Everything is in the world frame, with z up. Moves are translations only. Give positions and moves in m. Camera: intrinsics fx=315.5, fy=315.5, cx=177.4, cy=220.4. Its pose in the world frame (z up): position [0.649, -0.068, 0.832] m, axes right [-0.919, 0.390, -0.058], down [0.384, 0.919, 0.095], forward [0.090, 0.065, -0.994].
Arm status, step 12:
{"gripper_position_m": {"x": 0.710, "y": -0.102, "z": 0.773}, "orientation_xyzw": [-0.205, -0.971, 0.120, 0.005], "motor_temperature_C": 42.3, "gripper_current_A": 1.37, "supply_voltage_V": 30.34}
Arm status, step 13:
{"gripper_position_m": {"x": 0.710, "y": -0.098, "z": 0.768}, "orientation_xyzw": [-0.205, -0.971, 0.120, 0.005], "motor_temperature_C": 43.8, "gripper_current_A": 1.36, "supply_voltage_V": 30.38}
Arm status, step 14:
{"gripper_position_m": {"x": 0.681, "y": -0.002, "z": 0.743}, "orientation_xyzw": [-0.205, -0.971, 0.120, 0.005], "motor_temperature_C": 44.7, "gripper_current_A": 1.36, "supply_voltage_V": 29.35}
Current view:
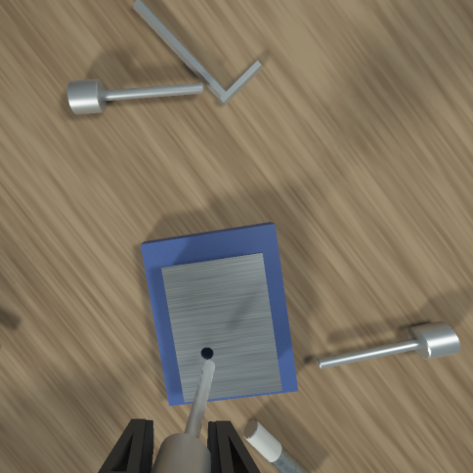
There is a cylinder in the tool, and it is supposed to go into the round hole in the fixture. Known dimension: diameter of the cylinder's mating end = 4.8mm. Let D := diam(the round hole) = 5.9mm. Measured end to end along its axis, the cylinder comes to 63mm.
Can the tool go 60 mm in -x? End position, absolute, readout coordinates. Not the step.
{"x": 0.621, "y": -0.002, "z": 0.743}
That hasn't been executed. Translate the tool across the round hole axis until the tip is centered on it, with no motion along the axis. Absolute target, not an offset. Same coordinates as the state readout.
{"x": 0.682, "y": -0.002, "z": 0.743}
